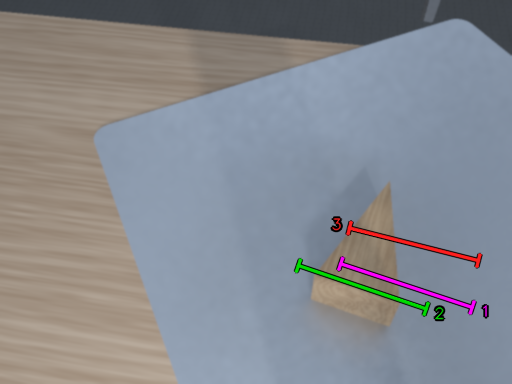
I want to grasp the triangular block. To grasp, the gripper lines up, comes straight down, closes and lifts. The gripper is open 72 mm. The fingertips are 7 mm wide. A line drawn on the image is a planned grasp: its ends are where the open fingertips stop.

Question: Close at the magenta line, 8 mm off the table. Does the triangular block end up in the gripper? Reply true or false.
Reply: false

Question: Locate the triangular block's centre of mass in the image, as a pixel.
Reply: (364, 262)
